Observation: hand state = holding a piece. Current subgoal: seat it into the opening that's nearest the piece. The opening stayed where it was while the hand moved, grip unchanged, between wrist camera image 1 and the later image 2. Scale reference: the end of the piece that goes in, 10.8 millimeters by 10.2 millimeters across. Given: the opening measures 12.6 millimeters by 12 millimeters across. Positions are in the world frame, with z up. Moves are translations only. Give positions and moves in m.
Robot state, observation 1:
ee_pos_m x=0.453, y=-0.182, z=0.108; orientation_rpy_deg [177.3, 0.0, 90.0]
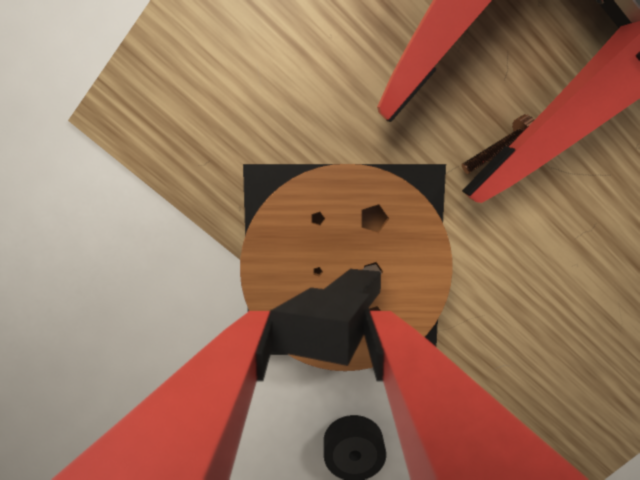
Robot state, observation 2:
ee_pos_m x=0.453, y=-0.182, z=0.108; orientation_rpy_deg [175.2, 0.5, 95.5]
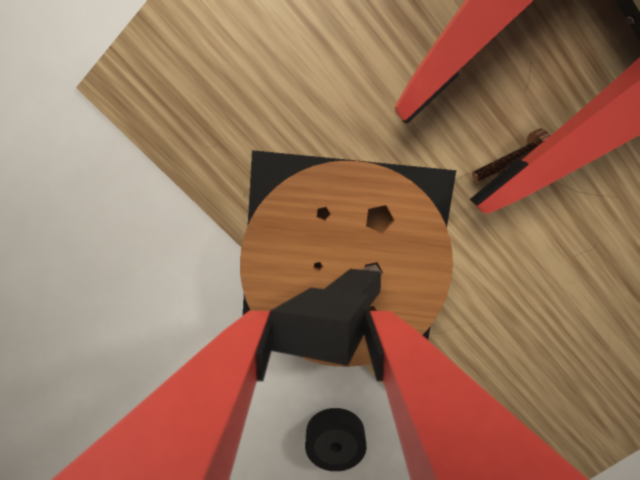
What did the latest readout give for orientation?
[175.2, 0.5, 95.5]
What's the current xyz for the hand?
x=0.453, y=-0.182, z=0.108
